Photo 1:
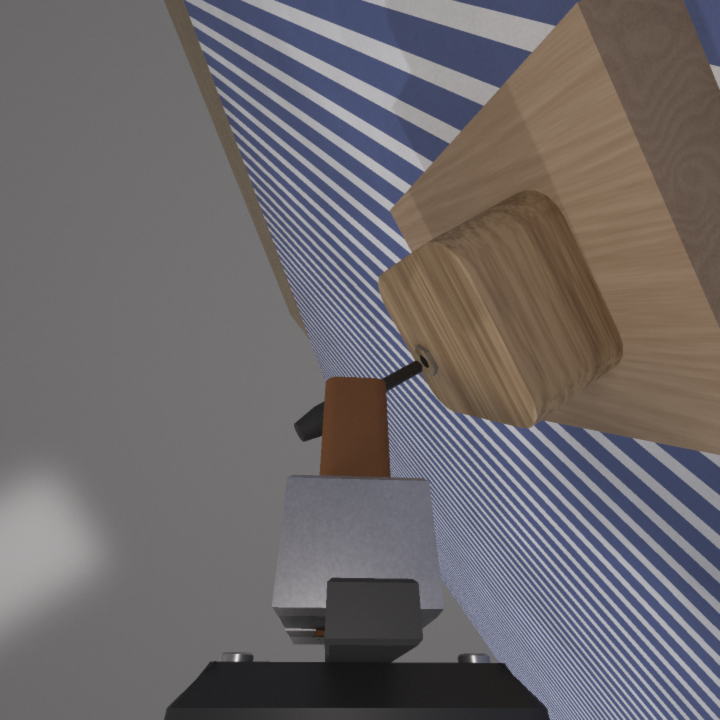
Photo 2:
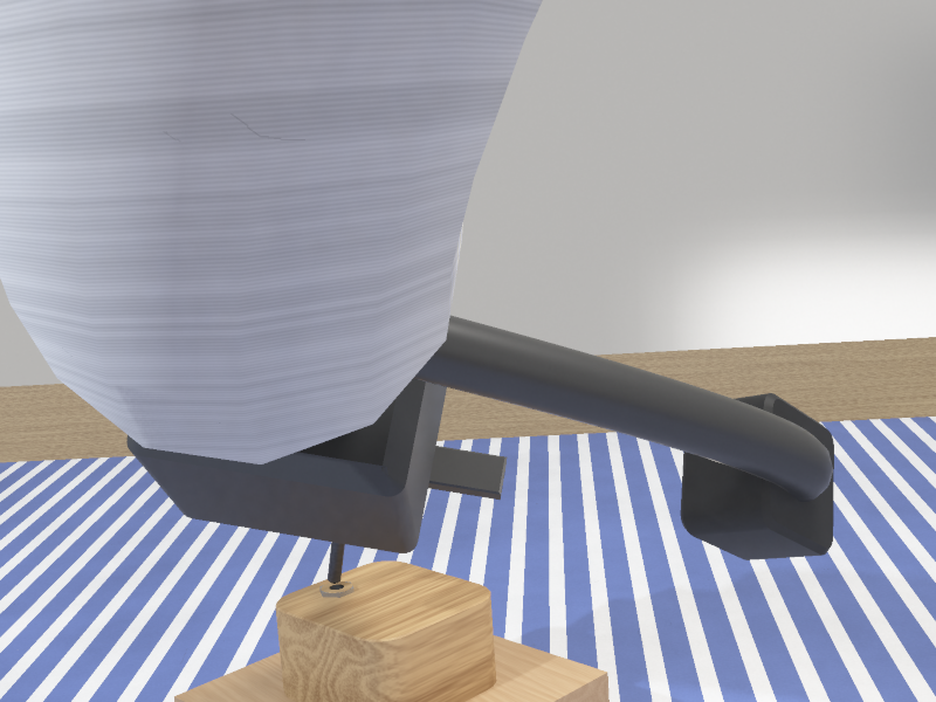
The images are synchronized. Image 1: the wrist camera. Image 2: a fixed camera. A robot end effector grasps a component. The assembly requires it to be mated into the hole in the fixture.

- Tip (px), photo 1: (419,365)
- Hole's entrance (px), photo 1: (424,361)
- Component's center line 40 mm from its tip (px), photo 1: (304,429)
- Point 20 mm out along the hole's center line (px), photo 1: (369,396)
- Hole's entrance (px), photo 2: (336,587)
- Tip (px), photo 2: (333,581)
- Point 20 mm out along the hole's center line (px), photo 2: (330,522)
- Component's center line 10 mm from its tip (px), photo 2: (337,550)
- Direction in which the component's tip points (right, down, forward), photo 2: [-0.13, 0.96, 0.26]
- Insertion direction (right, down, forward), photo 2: [0.07, 0.98, 0.19]
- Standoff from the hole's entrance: 1.8 mm
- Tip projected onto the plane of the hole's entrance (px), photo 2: (334,587)
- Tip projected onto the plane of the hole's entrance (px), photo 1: (424,362)

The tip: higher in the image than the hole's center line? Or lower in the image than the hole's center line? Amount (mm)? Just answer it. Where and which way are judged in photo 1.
Lower, 0.3 mm

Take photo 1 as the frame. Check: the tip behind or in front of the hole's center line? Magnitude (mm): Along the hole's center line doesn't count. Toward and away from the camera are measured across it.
Behind, 0.6 mm

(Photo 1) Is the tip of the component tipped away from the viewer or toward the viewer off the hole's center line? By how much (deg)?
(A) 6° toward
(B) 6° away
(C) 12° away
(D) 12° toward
C

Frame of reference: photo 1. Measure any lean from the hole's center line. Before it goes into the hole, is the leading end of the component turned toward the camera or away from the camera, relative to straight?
away

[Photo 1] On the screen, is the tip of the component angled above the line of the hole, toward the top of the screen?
No

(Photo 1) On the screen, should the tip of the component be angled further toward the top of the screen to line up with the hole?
Yes

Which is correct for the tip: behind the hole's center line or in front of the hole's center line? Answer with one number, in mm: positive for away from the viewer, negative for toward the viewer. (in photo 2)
+0.2
